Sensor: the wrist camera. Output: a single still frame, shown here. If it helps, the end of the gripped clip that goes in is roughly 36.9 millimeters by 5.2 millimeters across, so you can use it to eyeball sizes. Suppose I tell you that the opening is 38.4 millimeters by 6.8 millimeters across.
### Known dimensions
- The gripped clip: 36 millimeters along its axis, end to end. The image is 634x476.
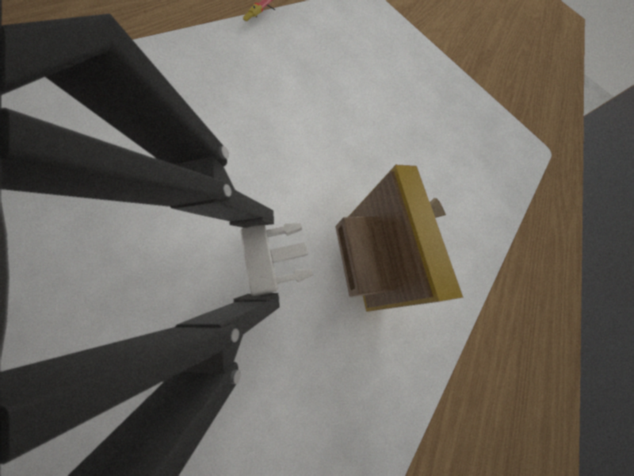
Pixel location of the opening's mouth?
(346, 256)

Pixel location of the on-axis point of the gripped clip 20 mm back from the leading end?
(274, 256)

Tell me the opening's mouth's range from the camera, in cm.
13.3 cm

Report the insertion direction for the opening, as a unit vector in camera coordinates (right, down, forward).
[0.95, -0.06, 0.31]

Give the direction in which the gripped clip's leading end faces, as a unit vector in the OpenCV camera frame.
[0.97, -0.21, 0.13]

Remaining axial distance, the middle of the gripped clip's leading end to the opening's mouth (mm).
20.1 mm

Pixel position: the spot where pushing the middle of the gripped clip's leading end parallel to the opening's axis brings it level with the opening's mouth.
(337, 246)

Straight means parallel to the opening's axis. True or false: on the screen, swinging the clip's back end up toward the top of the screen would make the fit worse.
False

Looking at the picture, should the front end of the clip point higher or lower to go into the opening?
lower

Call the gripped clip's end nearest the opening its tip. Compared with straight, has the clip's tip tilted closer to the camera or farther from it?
Closer to the camera.

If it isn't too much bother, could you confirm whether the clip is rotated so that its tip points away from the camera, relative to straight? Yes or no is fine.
No

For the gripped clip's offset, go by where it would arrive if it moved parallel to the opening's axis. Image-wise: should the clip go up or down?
Down

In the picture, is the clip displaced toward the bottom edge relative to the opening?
No

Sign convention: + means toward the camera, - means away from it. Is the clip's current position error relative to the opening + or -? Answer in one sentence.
The error is -.

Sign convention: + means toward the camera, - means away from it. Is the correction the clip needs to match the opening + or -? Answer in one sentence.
The correction is +.

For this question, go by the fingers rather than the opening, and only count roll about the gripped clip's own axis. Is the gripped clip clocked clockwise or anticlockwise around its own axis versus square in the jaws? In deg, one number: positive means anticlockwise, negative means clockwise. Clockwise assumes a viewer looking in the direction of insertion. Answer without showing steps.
13

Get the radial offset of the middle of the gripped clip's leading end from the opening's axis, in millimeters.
13.5 mm
